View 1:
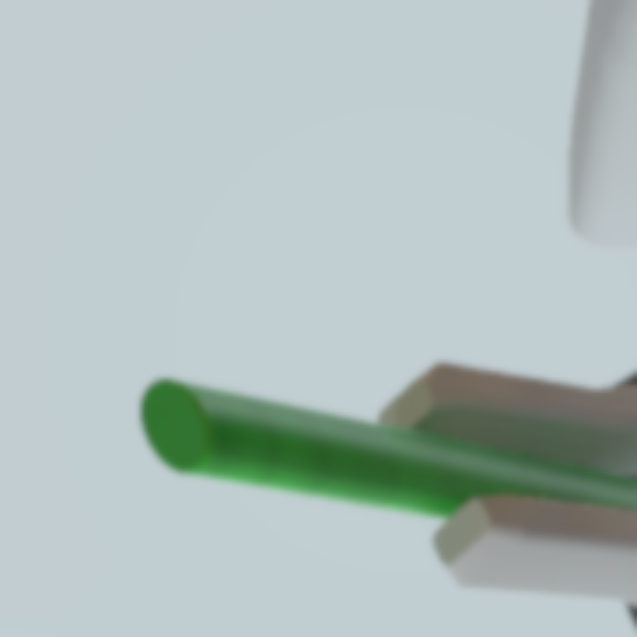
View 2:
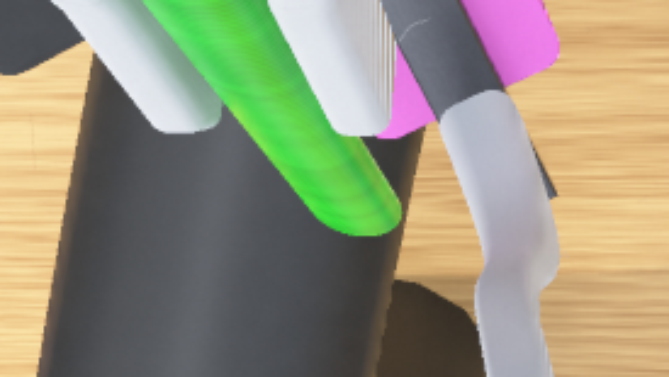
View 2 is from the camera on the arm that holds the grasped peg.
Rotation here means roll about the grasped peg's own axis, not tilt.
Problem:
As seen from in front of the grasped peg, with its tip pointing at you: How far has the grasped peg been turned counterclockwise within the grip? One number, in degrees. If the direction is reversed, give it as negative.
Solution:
16.8

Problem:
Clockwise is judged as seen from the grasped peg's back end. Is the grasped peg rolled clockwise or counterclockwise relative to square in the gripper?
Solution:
clockwise

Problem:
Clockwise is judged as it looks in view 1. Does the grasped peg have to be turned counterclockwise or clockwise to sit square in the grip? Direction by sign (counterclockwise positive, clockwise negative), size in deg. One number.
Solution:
-16.8

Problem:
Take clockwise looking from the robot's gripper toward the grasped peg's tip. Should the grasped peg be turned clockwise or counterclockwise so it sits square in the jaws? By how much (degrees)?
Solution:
counterclockwise, 16.8°
